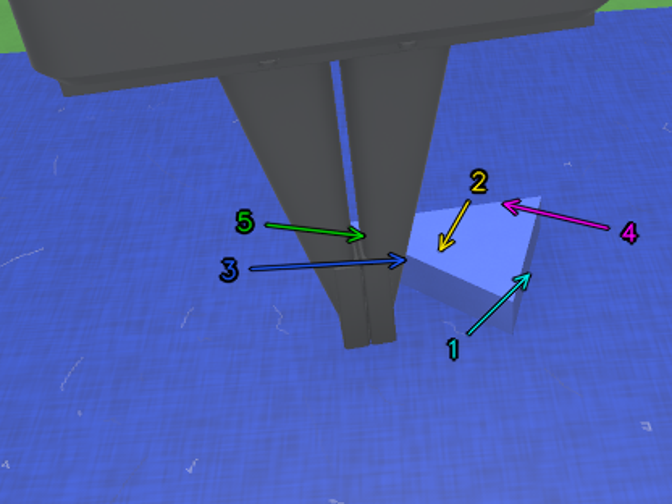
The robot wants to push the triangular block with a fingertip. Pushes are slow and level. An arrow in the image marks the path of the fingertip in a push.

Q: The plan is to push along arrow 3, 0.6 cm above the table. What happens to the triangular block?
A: It slides, and turns clockwise by about 25° (seen from above).
